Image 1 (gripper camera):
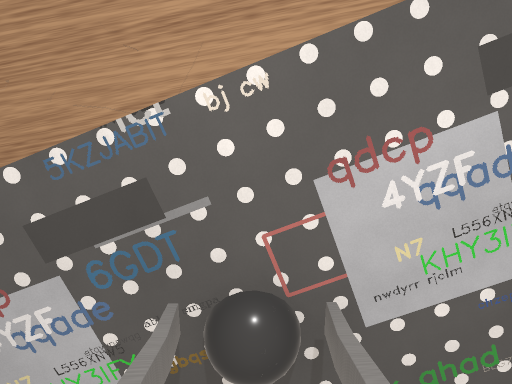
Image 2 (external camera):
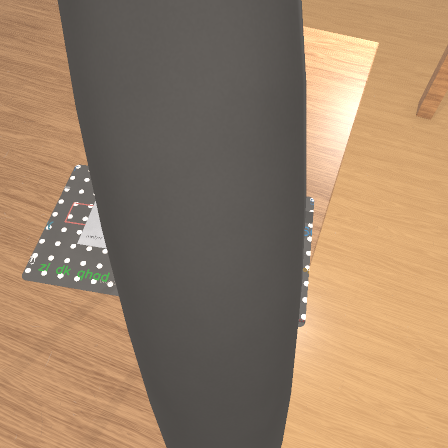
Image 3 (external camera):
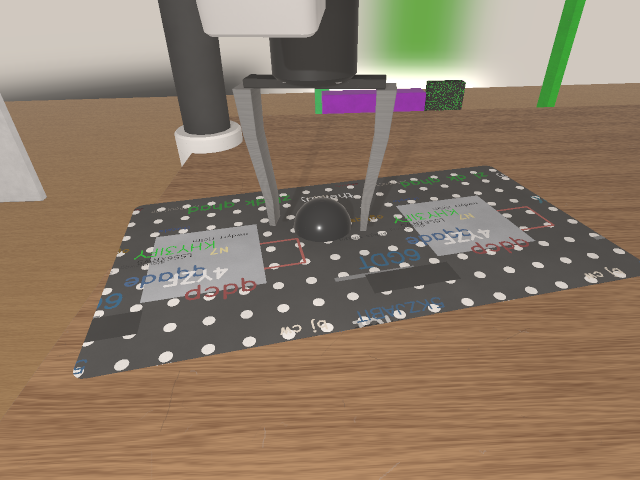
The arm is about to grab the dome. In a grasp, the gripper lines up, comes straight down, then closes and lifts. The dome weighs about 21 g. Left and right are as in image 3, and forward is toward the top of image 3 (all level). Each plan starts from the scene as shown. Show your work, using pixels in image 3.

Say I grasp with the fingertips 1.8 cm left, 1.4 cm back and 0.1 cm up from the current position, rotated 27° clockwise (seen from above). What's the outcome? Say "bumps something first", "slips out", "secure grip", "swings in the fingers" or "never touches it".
Open fingertips: (263, 219) and (332, 244)
Their height above the table: 1.6 cm
Way in: clear.
Between the pads: nothing. They close 1.1 cm to the side of it.
Answer: never touches it

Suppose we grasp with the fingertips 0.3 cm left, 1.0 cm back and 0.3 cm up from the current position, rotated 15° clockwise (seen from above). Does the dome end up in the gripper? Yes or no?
Open fingertips: (277, 218) and (356, 234)
Their height above the table: 1.8 cm
Way in: clear.
Between the pads: nothing. They close 0.3 cm to the side of it.
Answer: No
